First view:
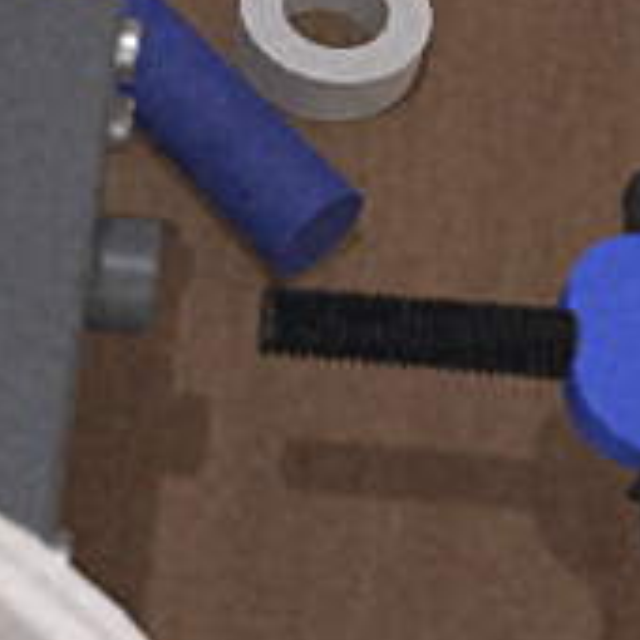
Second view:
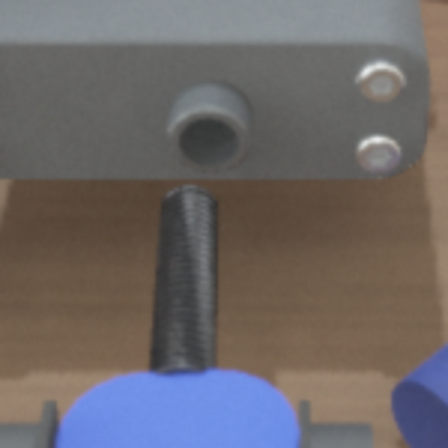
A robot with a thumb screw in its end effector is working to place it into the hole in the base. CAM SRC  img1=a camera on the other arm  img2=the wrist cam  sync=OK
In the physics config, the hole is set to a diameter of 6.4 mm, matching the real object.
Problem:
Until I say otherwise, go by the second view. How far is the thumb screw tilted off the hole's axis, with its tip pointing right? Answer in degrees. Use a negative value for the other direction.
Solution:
-2

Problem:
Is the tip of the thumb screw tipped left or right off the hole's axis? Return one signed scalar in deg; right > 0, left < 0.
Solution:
-2

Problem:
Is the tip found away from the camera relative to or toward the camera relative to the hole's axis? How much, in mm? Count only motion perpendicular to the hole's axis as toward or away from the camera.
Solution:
away, 1.5 mm

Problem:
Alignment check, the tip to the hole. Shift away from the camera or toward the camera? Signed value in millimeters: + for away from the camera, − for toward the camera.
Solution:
-1.5

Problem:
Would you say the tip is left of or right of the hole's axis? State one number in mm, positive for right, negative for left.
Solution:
-1.3
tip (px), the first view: (262, 319)
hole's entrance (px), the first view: (156, 280)
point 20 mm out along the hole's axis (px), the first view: (414, 312)
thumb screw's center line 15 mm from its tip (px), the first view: (456, 335)
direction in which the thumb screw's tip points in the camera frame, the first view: [-1.00, -0.08, 0.02]
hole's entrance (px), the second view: (208, 142)
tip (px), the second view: (189, 206)
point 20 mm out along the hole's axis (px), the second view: (196, 276)
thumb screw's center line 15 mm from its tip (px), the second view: (184, 315)
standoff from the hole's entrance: 8.6 mm
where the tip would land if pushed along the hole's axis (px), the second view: (195, 152)
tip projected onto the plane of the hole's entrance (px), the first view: (152, 306)

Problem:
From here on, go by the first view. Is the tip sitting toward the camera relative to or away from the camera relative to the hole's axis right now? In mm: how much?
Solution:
away, 0.4 mm

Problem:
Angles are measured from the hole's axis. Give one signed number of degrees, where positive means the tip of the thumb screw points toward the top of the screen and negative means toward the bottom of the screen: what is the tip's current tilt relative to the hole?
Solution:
-2
